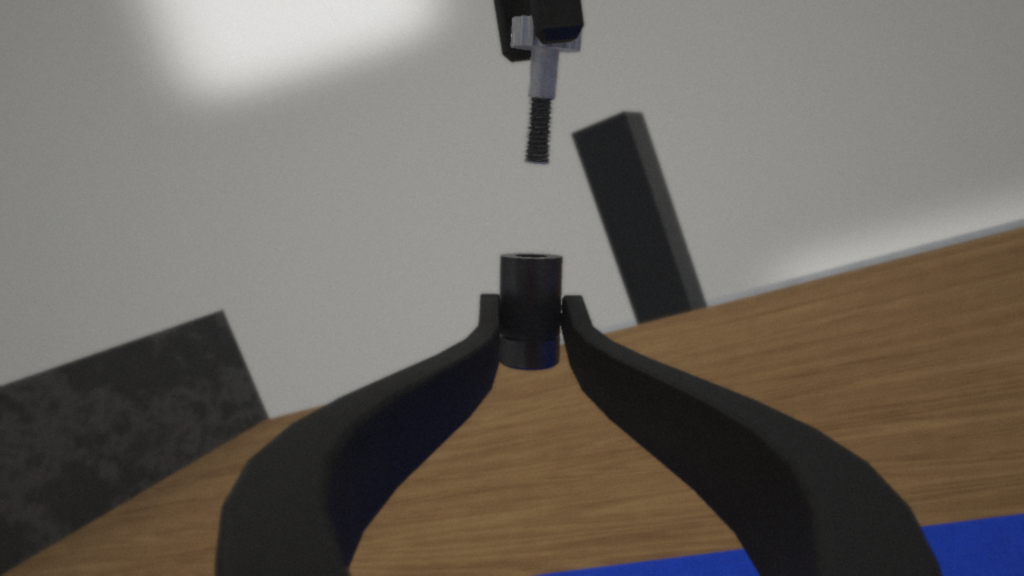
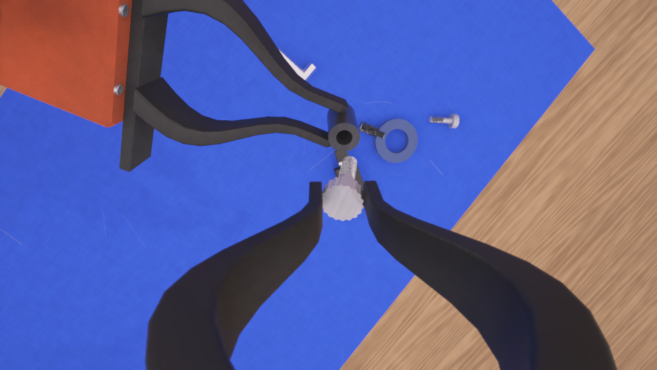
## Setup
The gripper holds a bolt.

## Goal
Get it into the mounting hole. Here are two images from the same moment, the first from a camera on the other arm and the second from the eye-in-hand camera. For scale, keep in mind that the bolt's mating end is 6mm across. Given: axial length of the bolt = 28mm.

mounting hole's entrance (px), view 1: (531, 255)
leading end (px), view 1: (536, 162)
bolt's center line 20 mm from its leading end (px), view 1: (544, 64)
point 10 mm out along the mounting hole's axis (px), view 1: (532, 209)
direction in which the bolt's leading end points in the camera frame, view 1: [-0.07, 0.95, 0.29]
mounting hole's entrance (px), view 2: (344, 137)
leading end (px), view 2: (349, 162)
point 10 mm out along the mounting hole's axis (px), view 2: (345, 148)
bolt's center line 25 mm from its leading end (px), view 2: (342, 197)
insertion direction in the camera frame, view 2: [-0.03, -0.54, 0.84]
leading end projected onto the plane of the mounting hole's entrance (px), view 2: (346, 139)
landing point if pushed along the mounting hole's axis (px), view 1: (534, 255)

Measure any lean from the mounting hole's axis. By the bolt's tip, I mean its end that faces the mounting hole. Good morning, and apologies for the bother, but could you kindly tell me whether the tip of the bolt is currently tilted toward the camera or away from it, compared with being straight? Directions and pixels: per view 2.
Away

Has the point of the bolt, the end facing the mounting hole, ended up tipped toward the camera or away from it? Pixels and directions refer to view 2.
Away from it

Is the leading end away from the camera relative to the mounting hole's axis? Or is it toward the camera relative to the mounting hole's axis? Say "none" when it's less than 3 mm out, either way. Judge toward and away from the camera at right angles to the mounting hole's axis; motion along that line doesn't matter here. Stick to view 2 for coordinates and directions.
none

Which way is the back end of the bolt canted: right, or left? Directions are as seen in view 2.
It's canted left.

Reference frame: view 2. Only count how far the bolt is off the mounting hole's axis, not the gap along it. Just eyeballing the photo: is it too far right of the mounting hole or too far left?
It's too far right.

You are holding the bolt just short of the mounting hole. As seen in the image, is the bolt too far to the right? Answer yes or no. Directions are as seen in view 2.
Yes

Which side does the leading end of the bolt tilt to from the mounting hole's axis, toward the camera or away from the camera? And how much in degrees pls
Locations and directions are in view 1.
away, 9°
